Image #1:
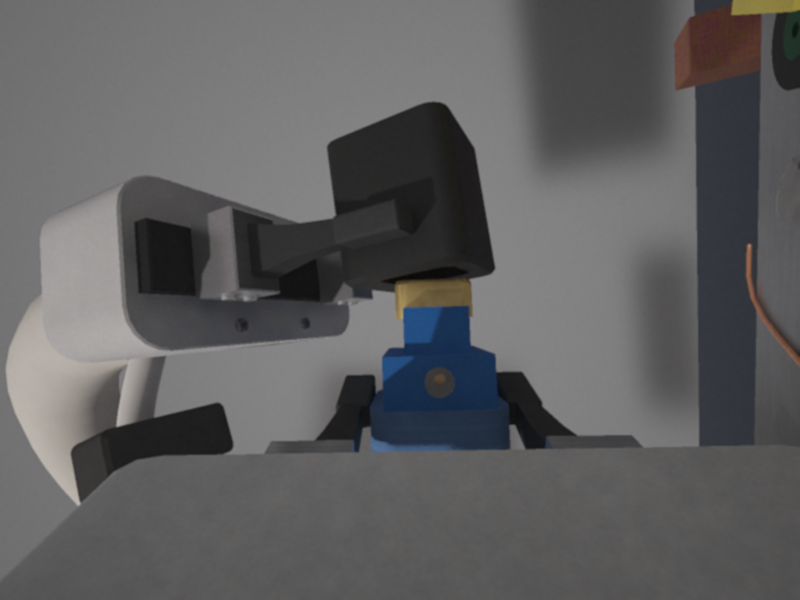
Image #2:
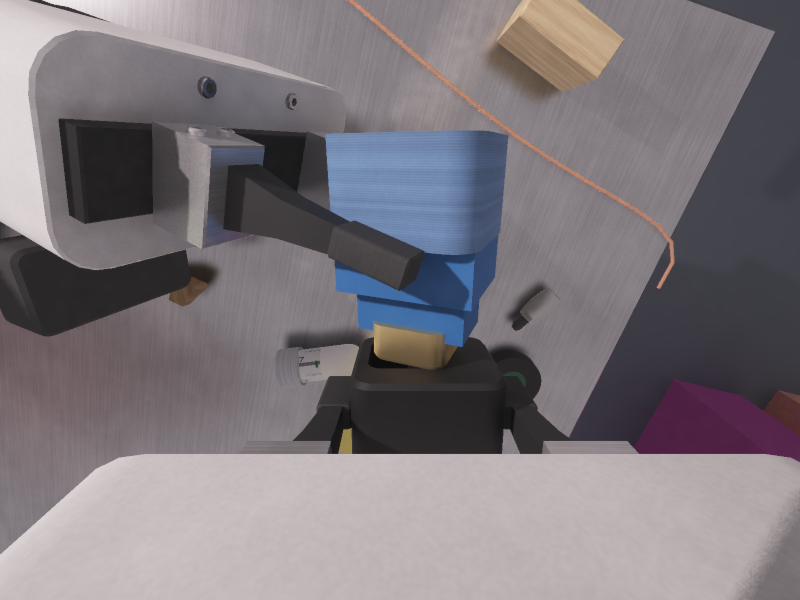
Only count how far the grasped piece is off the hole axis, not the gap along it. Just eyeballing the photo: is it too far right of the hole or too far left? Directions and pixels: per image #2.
It's too far right.
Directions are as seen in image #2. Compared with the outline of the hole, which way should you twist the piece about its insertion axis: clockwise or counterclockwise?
Twist it counterclockwise.
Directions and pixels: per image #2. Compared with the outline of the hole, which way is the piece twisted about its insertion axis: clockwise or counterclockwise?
It's twisted clockwise.
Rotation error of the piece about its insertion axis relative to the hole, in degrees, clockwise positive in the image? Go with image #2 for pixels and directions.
+23
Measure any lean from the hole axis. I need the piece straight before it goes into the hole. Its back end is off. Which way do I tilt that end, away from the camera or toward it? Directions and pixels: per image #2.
Away from the camera.
